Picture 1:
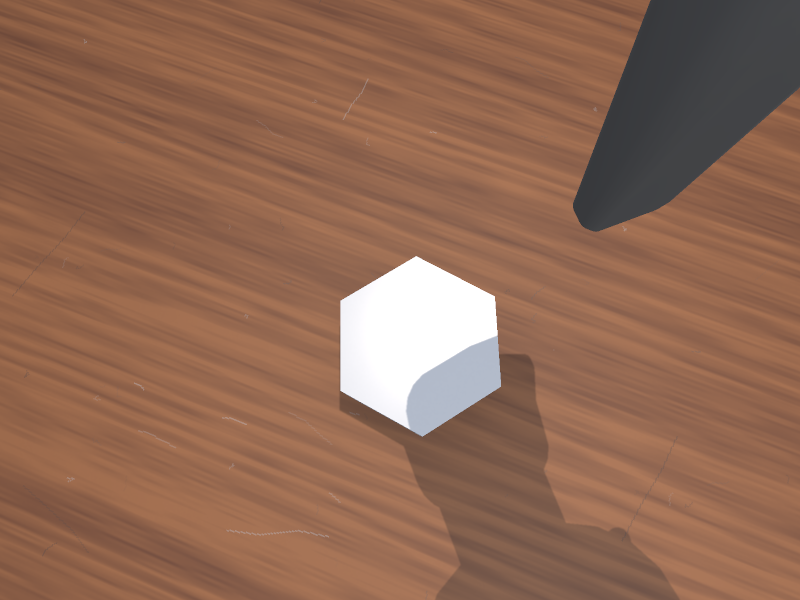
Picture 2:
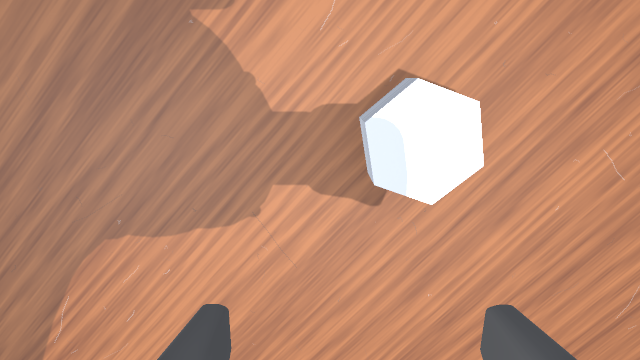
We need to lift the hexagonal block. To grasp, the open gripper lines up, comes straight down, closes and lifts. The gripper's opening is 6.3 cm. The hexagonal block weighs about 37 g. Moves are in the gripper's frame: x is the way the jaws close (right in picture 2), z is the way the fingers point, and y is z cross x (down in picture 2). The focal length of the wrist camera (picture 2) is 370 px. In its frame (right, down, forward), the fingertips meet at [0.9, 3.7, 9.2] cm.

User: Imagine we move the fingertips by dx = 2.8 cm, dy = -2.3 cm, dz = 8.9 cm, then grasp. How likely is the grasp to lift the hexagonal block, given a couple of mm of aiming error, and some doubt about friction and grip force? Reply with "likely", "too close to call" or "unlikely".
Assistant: too close to call

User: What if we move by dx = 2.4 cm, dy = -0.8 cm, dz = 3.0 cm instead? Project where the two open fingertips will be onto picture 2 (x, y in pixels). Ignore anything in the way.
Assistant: [326, 246] and [521, 247]

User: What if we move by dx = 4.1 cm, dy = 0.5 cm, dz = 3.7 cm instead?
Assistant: [371, 272] and [550, 273]

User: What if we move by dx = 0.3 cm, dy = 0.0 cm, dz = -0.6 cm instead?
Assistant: [237, 346] and [506, 346]

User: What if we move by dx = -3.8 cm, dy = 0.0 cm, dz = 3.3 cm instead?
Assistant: [137, 265] and [326, 266]
